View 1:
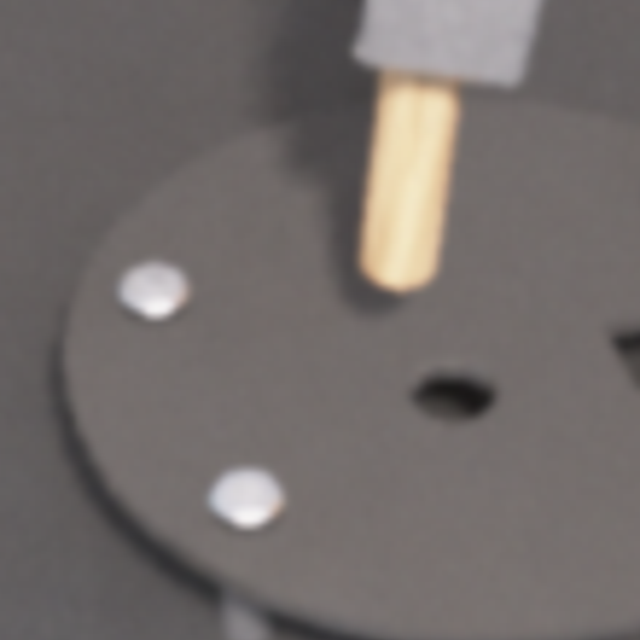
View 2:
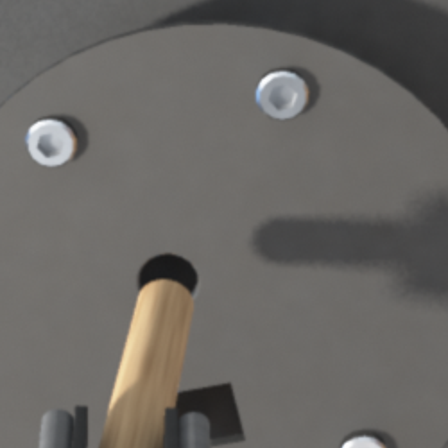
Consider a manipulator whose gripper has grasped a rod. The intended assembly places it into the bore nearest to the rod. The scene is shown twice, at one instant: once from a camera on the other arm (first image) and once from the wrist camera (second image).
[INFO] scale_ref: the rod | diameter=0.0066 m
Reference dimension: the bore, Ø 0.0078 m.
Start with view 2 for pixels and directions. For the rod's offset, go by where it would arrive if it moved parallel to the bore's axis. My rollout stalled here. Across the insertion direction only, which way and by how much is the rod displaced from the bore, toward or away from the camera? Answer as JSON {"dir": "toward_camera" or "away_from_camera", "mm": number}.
{"dir": "toward_camera", "mm": 5}

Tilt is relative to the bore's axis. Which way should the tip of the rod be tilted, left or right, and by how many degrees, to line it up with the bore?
Left, 5 degrees

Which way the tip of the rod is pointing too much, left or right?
It points too much to the right.

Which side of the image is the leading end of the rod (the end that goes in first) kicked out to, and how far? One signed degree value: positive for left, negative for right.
-5°

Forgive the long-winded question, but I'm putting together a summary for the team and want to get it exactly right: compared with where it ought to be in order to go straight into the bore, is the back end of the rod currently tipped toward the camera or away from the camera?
Away

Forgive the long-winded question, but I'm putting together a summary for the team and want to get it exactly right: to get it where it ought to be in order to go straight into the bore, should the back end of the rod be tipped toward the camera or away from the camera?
Toward

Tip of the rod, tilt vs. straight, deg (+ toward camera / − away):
4°
